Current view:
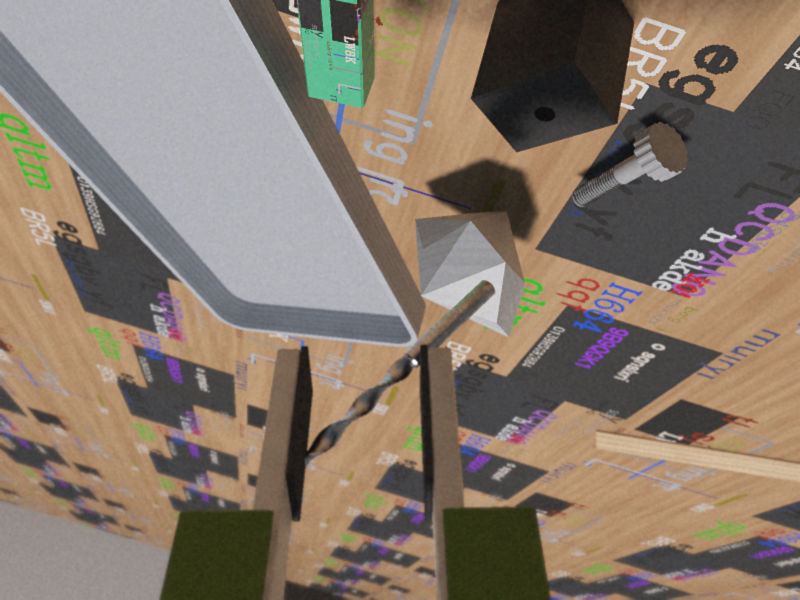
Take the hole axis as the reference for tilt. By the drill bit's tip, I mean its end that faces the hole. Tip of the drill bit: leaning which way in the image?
Right
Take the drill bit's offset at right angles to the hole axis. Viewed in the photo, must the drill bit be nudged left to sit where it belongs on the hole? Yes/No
No
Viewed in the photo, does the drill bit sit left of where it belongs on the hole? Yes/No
Yes
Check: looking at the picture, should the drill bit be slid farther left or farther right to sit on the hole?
Farther right
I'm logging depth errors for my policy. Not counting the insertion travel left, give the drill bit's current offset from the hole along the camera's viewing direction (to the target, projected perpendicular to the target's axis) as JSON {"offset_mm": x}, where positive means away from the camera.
{"offset_mm": 11.3}
